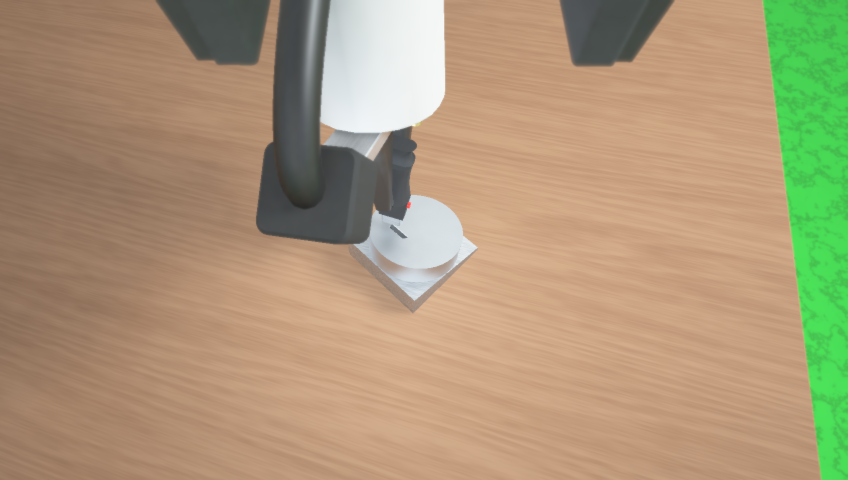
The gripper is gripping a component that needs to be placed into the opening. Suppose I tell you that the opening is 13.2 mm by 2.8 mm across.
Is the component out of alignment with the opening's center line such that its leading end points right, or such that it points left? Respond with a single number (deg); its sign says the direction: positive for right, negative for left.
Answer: 0
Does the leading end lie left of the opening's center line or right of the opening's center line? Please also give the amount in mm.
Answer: Left, 4 mm
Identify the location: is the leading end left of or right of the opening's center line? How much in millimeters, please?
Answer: Left, 4 mm
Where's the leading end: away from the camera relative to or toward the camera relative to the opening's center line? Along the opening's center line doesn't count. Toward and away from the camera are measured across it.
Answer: Away
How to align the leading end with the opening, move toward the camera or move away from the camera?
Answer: Toward
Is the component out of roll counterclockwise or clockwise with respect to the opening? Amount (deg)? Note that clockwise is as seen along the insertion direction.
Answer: Counterclockwise, 28°
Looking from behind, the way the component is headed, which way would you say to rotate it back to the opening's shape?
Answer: Clockwise.
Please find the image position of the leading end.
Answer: (391, 222)
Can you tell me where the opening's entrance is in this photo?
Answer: (398, 231)
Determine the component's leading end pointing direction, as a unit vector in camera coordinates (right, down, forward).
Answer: [-0.12, 0.62, 0.78]
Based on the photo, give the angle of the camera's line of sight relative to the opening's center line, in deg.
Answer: 39°
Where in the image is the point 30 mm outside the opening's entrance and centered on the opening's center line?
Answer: (402, 195)
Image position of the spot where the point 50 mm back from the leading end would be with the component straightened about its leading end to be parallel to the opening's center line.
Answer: (398, 155)
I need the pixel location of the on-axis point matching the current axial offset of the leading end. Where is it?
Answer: (398, 228)
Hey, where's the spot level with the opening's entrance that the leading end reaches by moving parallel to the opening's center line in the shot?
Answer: (391, 225)
